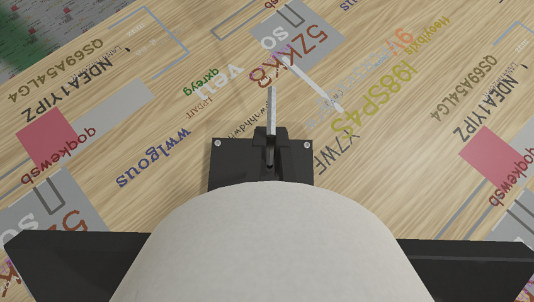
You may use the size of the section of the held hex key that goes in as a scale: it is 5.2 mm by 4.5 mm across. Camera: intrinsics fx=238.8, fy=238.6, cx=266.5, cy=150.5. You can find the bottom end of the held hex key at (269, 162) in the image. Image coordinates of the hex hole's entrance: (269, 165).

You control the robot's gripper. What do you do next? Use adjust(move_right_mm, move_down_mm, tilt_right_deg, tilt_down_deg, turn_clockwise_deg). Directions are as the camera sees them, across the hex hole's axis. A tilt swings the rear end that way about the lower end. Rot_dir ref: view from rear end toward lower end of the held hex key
adjust(0.1, 0.0, 0, 0, 0)
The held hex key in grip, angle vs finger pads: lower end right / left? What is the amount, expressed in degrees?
0°
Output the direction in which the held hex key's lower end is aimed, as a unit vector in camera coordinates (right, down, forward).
[0.00, 0.28, 0.96]
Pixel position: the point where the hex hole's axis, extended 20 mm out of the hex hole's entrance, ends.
(269, 160)
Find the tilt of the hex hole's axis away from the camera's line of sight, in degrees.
13
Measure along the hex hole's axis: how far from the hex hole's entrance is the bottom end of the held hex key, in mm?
Hard to tell from nearly end-on: roughly 0 to 20 mm. A look from the side would help.
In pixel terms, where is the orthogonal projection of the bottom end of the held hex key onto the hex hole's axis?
(269, 162)
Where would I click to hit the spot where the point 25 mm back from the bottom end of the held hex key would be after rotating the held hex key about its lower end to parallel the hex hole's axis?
(270, 154)
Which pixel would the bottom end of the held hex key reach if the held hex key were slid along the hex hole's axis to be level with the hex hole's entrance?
(269, 166)
